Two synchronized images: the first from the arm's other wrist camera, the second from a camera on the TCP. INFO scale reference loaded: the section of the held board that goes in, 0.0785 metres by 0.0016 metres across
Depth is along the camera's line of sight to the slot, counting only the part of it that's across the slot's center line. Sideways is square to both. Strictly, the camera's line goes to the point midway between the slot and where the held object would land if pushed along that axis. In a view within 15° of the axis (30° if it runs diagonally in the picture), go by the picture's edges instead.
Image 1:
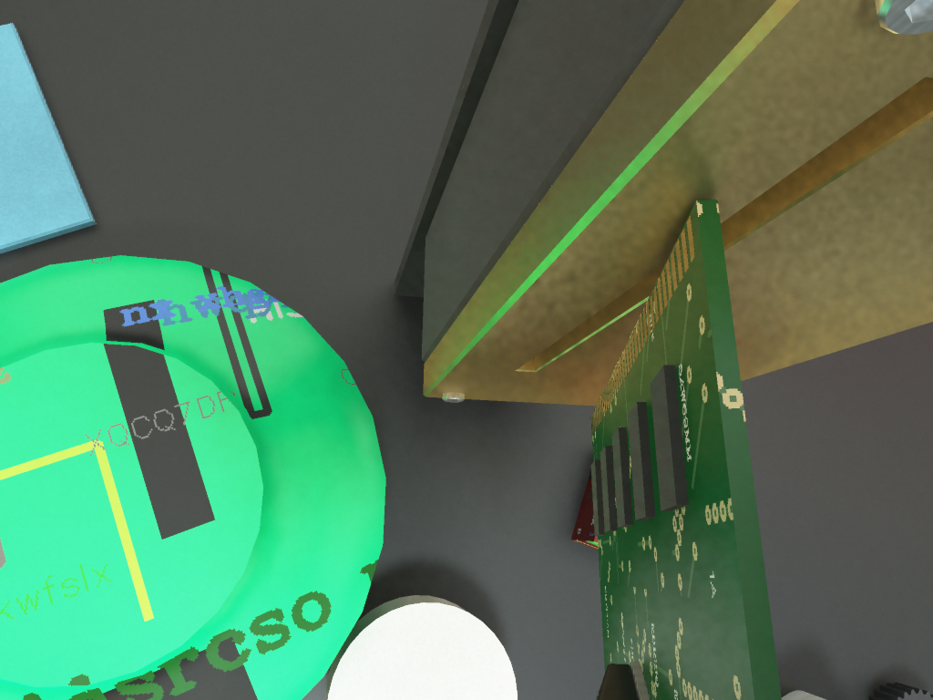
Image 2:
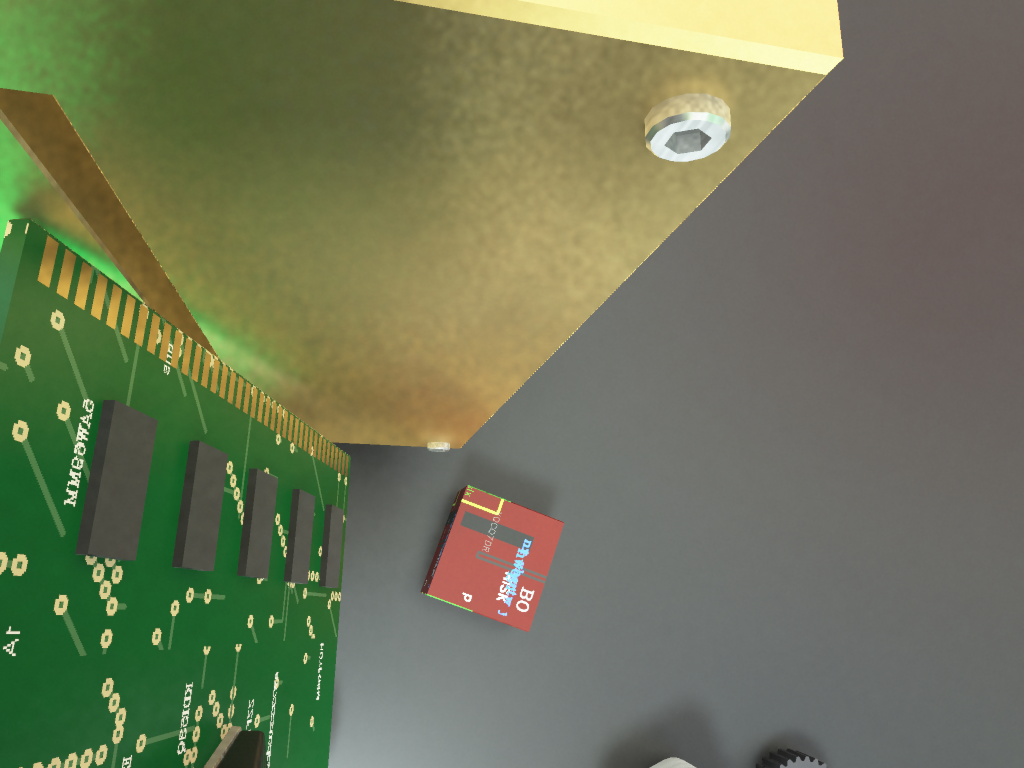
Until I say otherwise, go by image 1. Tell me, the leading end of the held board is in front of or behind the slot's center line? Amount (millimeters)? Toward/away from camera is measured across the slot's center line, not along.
behind, 14 mm
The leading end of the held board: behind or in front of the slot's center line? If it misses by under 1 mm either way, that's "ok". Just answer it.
behind
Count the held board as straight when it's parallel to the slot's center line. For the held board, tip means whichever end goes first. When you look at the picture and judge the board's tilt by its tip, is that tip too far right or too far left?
The tip is too far left.
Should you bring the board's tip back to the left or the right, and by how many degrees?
The right, 2°
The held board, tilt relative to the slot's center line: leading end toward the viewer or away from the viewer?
away
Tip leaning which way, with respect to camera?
Away from the camera.
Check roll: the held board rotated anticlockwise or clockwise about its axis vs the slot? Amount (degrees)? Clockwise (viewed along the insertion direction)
anticlockwise, 17°
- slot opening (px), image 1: (630, 300)
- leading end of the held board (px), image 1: (627, 352)
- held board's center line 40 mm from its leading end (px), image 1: (652, 686)
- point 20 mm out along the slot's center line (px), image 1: (639, 478)
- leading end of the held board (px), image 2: (252, 387)
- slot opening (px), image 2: (183, 329)
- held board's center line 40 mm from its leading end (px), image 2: (208, 752)
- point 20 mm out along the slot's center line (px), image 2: (157, 525)
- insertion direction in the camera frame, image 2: [0.02, -0.97, 0.24]
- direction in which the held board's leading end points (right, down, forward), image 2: [0.00, -0.95, 0.31]
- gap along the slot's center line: 3 mm
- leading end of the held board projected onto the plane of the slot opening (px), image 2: (254, 364)
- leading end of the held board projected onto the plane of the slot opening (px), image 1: (626, 332)
